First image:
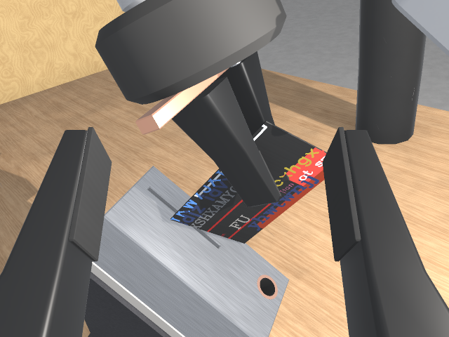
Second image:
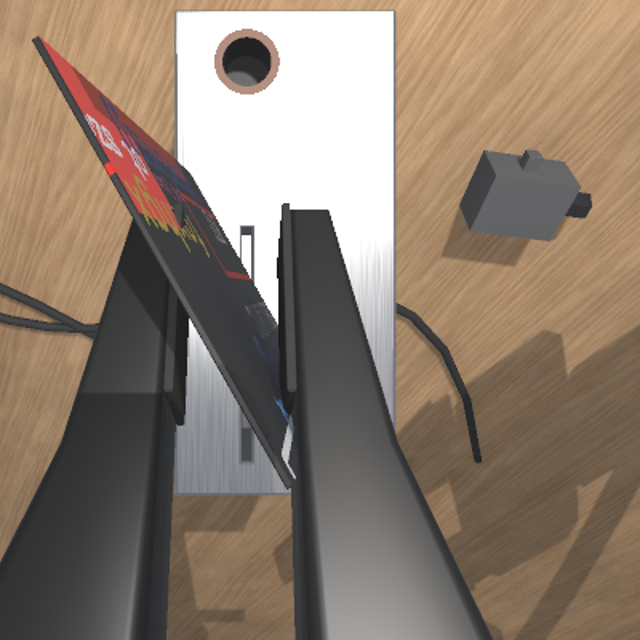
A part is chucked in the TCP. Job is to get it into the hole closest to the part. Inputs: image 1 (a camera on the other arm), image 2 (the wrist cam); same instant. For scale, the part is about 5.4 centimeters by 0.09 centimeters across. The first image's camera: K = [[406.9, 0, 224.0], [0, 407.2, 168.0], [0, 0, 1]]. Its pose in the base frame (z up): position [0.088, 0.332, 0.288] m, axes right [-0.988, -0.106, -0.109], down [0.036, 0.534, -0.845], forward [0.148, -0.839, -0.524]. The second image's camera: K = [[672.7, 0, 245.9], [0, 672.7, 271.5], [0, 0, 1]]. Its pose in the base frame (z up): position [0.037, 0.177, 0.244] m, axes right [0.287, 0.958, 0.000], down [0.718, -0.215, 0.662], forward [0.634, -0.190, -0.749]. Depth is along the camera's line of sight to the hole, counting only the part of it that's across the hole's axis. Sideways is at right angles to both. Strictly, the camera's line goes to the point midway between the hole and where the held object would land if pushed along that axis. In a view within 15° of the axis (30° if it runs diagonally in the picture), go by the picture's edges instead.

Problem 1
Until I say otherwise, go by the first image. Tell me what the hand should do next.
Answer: Swing the part's back end 6 deg toward the viewer, pivoting on its tip. Turn it 30 deg clockwise, as seen from its back end. Move the part 16.7 mm toward the top of the picture and 2.4 mm toward the viewer. Then guide it straight in.
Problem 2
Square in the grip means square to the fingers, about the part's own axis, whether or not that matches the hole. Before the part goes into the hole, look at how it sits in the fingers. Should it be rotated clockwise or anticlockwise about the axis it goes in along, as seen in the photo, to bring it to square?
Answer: It should be rotated clockwise.
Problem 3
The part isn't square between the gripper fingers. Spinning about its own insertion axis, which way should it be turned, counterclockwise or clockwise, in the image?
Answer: clockwise
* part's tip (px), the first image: (209, 231)
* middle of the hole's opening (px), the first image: (184, 217)
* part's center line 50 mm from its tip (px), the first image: (261, 184)
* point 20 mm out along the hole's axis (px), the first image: (200, 201)
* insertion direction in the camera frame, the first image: [-0.52, 0.56, 0.65]
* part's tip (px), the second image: (246, 274)
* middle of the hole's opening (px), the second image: (246, 344)
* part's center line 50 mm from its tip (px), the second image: (212, 267)
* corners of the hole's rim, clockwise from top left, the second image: (241, 227), (252, 227), (252, 462), (241, 462)
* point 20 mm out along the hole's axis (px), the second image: (247, 355)
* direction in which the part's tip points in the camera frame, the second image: [0.11, 0.02, 0.99]
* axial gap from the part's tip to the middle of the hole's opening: 4.4 mm
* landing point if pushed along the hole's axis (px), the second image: (246, 273)
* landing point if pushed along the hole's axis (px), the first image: (205, 235)
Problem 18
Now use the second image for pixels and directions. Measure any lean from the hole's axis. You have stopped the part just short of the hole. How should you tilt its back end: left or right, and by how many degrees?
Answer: Right, 6°
